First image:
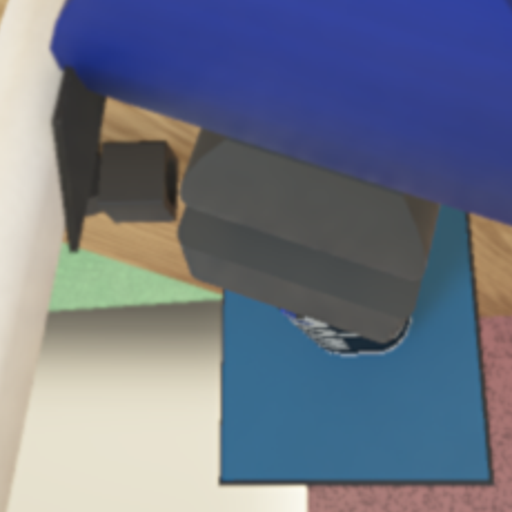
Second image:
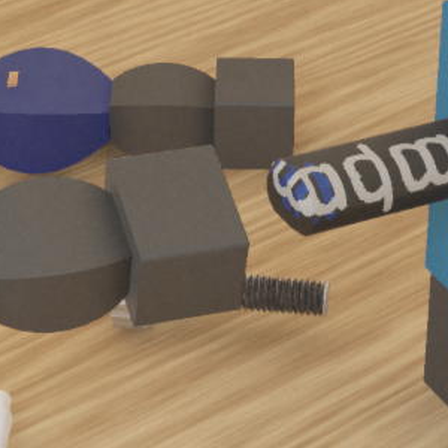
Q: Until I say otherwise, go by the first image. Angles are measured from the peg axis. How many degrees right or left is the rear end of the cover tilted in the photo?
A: 10° right.
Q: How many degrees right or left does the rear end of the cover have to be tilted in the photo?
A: 10° left.
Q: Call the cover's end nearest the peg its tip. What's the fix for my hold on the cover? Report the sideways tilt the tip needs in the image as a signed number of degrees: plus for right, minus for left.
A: 10°
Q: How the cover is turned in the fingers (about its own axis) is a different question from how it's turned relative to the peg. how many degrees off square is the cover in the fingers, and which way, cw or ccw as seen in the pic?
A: 18° cw
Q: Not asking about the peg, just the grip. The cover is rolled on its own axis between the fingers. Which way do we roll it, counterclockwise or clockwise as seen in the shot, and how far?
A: Counterclockwise, 18°
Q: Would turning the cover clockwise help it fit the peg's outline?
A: No.
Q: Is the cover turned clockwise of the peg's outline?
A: Yes.
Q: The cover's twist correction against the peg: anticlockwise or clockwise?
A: The twist correction is anticlockwise.
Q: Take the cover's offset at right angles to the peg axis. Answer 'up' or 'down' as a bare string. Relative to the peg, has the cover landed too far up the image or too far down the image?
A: up
